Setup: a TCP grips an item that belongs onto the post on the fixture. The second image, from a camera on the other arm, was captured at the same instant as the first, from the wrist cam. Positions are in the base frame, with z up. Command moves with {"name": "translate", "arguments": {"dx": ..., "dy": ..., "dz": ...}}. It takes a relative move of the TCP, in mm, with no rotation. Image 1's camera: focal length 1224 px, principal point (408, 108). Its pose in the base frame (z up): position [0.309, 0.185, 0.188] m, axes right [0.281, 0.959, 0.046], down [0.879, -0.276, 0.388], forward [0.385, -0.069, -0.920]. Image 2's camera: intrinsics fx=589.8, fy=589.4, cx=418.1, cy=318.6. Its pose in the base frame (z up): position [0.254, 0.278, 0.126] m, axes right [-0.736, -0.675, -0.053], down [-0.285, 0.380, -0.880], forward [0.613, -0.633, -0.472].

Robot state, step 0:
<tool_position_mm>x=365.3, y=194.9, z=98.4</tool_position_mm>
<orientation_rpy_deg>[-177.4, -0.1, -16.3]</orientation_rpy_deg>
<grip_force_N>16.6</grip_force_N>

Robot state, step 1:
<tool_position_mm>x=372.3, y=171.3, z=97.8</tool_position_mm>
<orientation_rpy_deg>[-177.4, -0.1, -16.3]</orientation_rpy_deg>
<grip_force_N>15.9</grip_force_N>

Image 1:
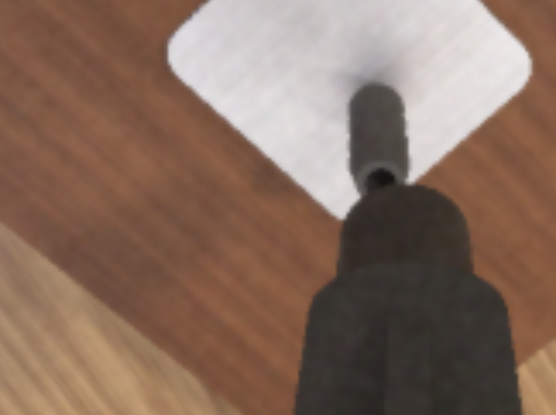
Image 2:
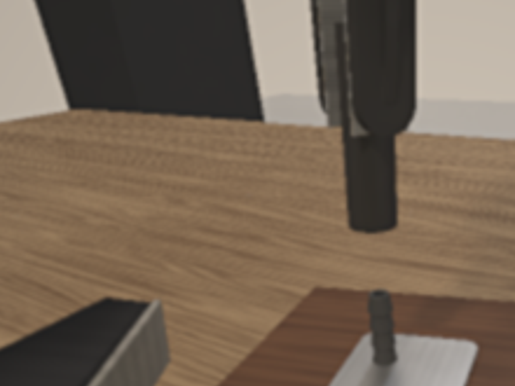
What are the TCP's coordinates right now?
x=372.3, y=171.3, z=97.8

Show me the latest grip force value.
15.9 N

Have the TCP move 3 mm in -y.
{"name": "translate", "arguments": {"dx": 0.0, "dy": -3.0, "dz": 0.0}}

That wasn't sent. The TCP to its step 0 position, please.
{"name": "translate", "arguments": {"dx": -7.0, "dy": 23.6, "dz": 0.6}}
